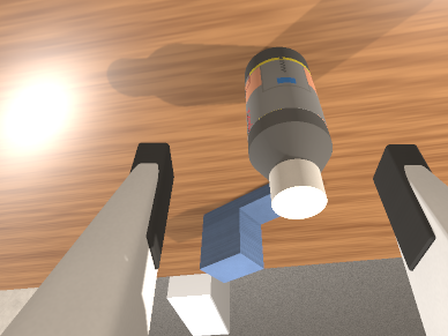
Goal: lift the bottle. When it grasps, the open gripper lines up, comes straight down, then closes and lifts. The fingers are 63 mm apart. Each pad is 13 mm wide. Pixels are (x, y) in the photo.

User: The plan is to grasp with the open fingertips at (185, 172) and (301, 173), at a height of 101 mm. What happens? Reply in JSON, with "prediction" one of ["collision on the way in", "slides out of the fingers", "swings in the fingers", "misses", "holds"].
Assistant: {"prediction": "collision on the way in"}
